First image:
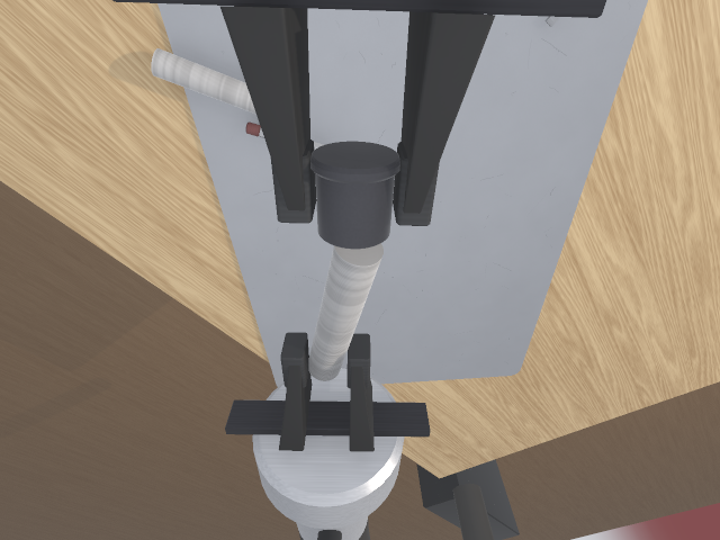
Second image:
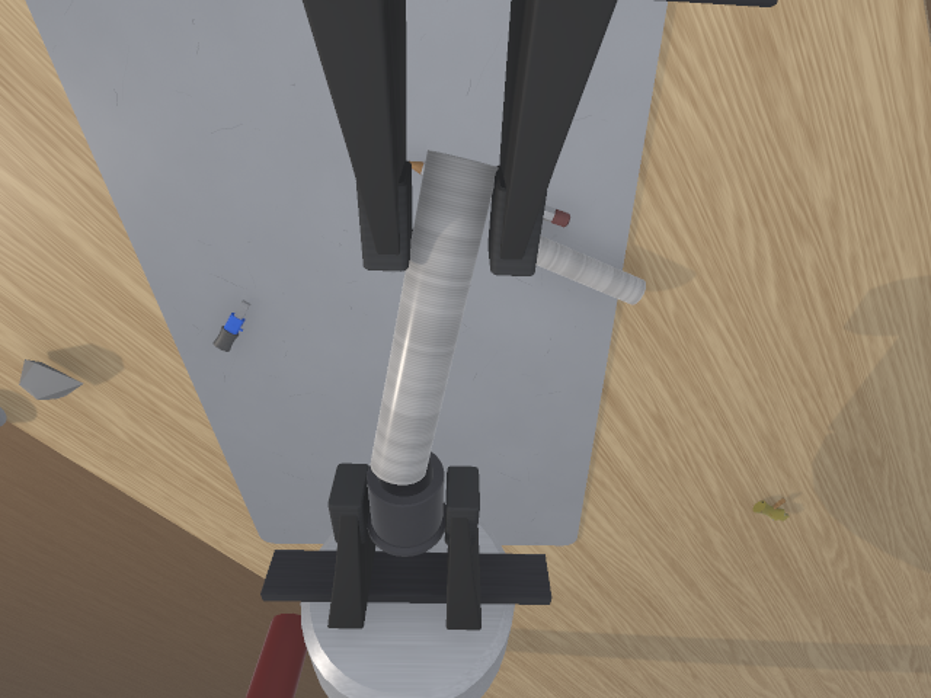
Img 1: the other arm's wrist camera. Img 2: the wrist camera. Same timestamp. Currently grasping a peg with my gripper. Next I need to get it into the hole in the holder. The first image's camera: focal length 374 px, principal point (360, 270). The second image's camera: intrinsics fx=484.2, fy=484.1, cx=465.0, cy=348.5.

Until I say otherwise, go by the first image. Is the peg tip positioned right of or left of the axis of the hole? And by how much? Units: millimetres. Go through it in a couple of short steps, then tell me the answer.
Tip at (359, 246), hole at (354, 230)
Gap along the axis ≈ 4.9 mm
Pushed straight in, it lands at (359, 233)
Its miss has a component of 5.8 px right
Scale that way ≈ 3.23 px/mm
Offset = 5.8 / 3.23 = 1.8 mm
Final answer: right, 1.8 mm
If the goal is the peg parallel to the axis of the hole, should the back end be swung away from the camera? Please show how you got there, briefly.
Tip at (359, 246)
50 mm back along its center line: (334, 329)
If it were straight, that would be at (355, 355)
The difference has a component of 21.6 px away from the camera
At about 1.82 px/mm, that's 21.6 / 1.82 = 11.9 mm
Its back end leans asin(11.9 / 50) = 14° that way, so its tip points towards the camera
Final answer: no
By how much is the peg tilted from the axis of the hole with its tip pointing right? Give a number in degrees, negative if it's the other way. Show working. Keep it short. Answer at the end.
Tip at (359, 246)
50 mm back along its center line: (334, 329)
If it were straight, that would be at (355, 355)
The difference has a component of 22.2 px left
At about 2.48 px/mm, that's 22.2 / 2.48 = 9.0 mm
Its back end leans asin(9.0 / 50) = 10° that way, so its tip points right
Final answer: 10
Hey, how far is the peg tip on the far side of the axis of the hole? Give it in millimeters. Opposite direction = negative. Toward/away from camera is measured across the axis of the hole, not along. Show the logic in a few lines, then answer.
The first image: tip at (359, 246), hole at (354, 230)
The second image: tip at (398, 466), hole at (405, 473)
Let g be the gap along the axis, d the offset away from the first image's camera, and s the offset to the right in the first image
s ≈ 1.8 mm
In the first image it looks 5.1 mm out along the axis: 0.87 g - 0.49 d = 5.1
In the second image it looks 2.0 mm out along the axis: 0.62 g + 0.78 d + 0.09 s = 2.0
Solving: g = 5.0 mm, d = -1.6 mm
Final answer: -1.6
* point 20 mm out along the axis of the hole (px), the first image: (352, 282)
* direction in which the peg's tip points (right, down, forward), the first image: [0.20, -0.64, -0.74]
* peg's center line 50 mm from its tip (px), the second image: (433, 300)
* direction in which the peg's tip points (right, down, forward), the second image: [-0.22, 0.90, 0.38]
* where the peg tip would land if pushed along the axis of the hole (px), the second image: (399, 477)
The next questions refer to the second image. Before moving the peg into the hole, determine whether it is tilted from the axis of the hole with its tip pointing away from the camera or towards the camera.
towards
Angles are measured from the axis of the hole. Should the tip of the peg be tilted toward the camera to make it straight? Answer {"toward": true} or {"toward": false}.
{"toward": false}
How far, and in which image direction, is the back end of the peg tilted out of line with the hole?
12° to the right
